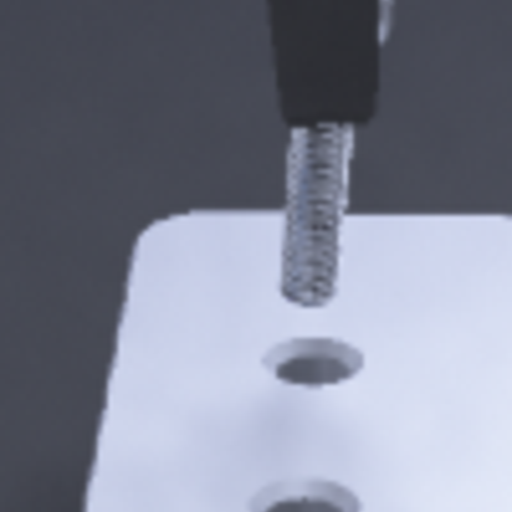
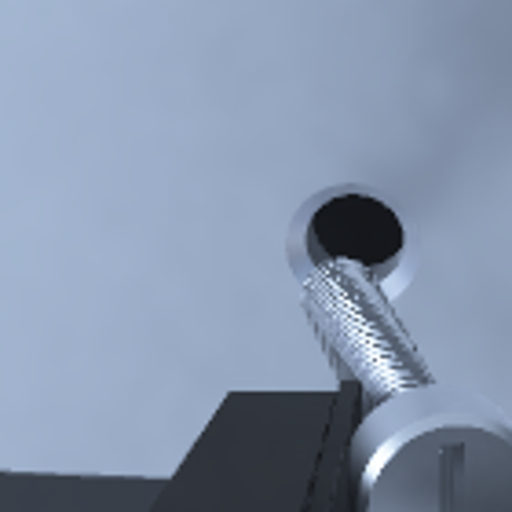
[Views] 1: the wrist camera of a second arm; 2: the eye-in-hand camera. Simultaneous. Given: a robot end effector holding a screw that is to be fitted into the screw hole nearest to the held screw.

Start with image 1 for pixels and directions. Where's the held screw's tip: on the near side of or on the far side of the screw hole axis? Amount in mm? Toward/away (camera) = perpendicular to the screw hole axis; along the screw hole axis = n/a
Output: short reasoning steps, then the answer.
Image 1: tip at (307, 290), screw hole at (313, 361)
Image 2: tip at (339, 293), screw hole at (353, 247)
Let g be the gap along the axis, d the offset away from image 1's camera, and s the offset to the right in image 1
s ≈ -0.5 mm
In image 1 it looks 6.0 mm out along the axis: 0.88 g + 0.47 d = 6.0
In image 2 it looks 0.0 mm across the axis (right is positive): -0.96 d - 0.3 s = 0.0
Solving: g = 6.7 mm, d = 0.2 mm
Answer: far side, 0.2 mm

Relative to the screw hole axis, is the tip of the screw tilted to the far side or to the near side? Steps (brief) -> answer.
If it were straight, the screw would be seen about 63° from end-on
It's seen about 47° from end-on
Its back end leans 63 - 47 = 16° to the near side, so its tip points to the far side
Answer: far side

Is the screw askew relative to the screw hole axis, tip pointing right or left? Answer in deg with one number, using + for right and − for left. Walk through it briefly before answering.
Tip at (307, 290)
10 mm back along its center line: (315, 202)
If it were straight, that would be at (307, 184)
The difference has a component of 7.4 px right
At about 11.93 px/mm, that's 7.4 / 11.93 = 0.6 mm
Its back end leans asin(0.6 / 10) = 3° that way, so its tip points left
Answer: -3
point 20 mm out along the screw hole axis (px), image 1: (313, 149)
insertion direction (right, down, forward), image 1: [0.00, 0.92, 0.40]
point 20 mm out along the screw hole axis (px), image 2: (313, 373)
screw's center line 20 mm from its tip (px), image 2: (398, 405)
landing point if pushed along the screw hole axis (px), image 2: (351, 254)
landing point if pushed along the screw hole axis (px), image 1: (307, 360)

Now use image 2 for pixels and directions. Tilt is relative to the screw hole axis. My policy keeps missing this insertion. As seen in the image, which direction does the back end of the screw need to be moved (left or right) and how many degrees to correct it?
Left, 15 degrees

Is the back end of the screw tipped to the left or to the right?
right
